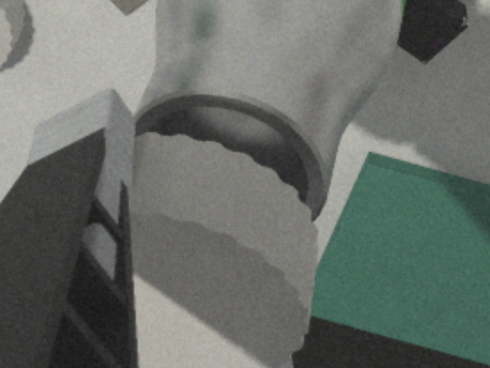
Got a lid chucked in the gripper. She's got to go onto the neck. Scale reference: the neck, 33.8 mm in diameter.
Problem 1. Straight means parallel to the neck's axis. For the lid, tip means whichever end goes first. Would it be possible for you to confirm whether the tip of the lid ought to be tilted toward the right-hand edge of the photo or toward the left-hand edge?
It ought to be tilted toward the right-hand edge.

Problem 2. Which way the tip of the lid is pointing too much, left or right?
It points too much to the left.

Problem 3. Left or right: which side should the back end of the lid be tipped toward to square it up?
Left

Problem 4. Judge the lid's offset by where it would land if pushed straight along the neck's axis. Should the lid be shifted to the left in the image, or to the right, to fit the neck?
It should be shifted to the right.

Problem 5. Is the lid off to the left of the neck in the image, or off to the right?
It's off to the left.

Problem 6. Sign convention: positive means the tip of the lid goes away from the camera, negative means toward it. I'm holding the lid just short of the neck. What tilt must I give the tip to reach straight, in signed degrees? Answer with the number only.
4.2
